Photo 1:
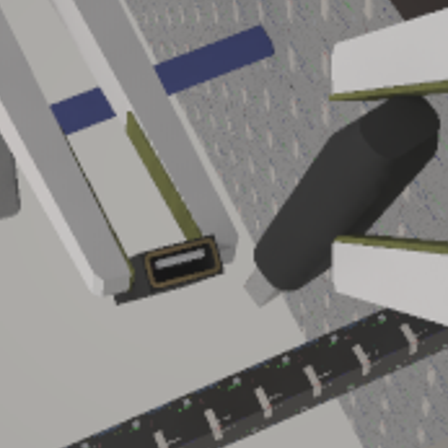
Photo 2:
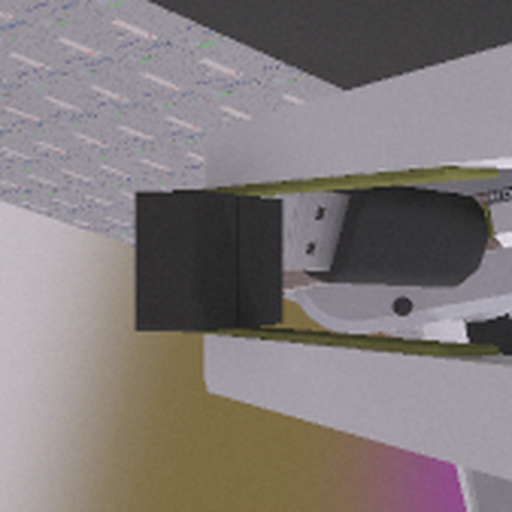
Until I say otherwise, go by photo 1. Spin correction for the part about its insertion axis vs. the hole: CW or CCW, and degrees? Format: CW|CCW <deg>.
CW 17

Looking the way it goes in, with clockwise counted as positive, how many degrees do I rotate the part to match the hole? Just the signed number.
+17

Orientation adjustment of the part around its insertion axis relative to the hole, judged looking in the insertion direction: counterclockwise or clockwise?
clockwise

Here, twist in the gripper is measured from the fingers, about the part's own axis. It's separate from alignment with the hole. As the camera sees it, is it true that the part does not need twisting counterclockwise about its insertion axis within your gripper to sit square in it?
Yes

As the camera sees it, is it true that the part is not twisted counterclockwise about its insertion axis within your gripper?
No

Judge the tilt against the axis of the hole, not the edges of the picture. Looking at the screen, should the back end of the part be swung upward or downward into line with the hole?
downward

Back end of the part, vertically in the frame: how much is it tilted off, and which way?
15°, up

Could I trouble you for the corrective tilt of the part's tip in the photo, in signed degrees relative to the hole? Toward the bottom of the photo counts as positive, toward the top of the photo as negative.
-15°

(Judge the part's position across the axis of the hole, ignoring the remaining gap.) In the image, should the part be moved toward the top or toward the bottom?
Top

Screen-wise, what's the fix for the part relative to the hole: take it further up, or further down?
Take it further up on the screen.

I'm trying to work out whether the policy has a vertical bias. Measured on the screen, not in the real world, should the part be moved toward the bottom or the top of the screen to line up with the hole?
Top

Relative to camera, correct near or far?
Near

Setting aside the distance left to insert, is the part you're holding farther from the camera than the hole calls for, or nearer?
Farther
